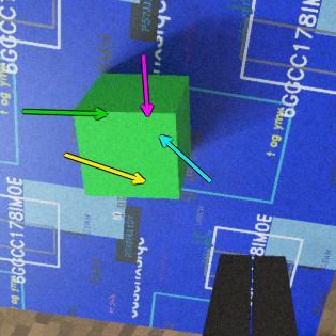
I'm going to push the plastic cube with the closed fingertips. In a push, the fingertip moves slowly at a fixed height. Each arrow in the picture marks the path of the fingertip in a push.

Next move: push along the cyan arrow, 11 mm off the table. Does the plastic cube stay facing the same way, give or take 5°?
Yes.
